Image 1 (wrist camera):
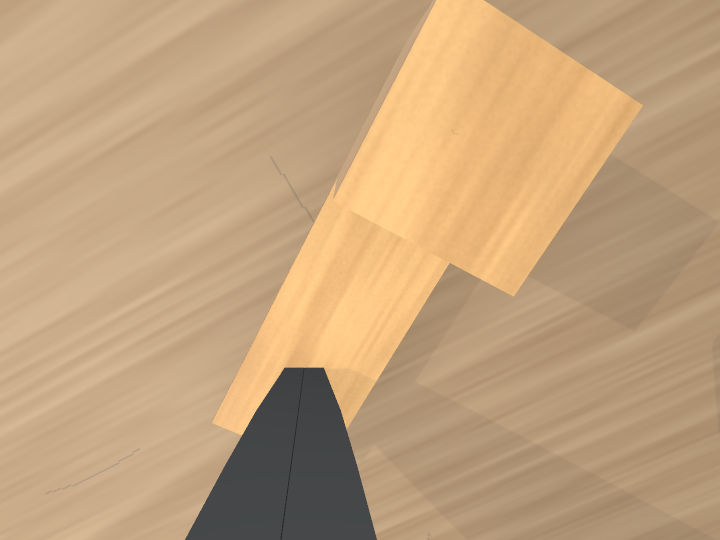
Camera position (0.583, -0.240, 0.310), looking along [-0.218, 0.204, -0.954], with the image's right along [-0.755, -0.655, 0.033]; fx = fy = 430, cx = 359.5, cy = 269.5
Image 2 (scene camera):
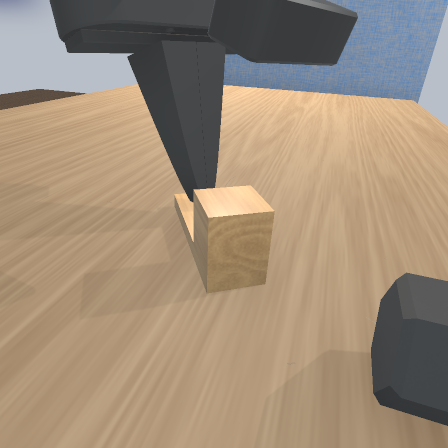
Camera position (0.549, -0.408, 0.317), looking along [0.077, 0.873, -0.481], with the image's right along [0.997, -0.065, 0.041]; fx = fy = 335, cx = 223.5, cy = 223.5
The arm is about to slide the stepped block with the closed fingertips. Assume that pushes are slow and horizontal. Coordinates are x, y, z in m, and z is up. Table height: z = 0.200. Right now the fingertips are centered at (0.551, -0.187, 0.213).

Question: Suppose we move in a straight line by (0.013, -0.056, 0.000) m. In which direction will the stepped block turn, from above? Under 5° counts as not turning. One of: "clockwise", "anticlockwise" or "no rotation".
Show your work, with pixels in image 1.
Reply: The push goes from (306, 385) to (418, 181).
In image 1, it goes mostly up.
The center of mass is at (399, 224).
The push's line passes through the center of mass.
Pushing up, through the center of mass, slides it with almost no turn.
Answer: no rotation

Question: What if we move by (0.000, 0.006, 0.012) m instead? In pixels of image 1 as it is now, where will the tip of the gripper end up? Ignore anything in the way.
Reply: (284, 429)

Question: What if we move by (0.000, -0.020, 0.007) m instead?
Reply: (356, 345)
